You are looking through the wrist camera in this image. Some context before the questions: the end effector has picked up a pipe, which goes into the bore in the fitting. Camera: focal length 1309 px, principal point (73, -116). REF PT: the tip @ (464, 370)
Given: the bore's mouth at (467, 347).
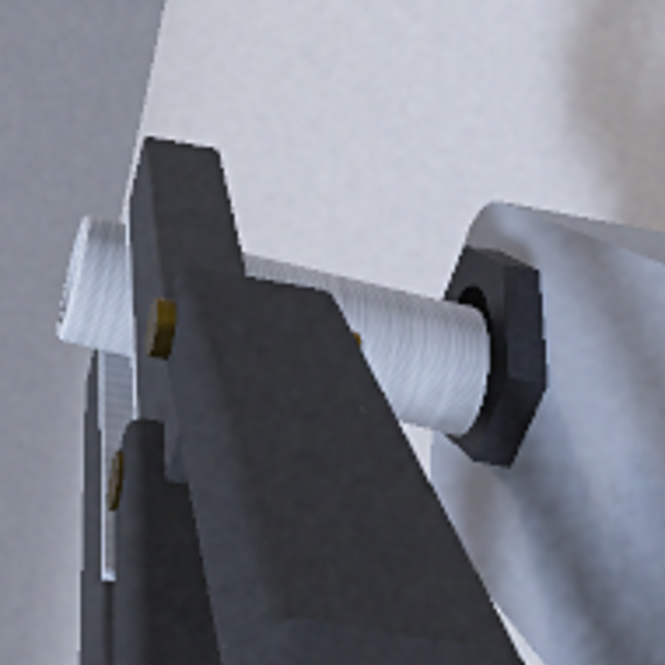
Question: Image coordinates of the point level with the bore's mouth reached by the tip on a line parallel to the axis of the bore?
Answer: (477, 373)
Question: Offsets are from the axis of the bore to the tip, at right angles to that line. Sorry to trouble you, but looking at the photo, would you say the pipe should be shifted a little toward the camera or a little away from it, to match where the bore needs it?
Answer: away
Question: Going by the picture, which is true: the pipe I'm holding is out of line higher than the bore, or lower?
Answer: lower
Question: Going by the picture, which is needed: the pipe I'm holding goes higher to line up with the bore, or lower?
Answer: higher
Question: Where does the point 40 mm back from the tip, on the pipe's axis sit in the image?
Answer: (134, 290)
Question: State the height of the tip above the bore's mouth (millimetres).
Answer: 1.7 mm
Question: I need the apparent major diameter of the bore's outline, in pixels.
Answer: 127 px
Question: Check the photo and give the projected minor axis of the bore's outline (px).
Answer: 45 px
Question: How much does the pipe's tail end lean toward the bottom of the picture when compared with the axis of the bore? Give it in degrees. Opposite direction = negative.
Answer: -3
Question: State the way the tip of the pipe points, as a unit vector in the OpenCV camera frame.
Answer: [0.97, 0.24, 0.00]
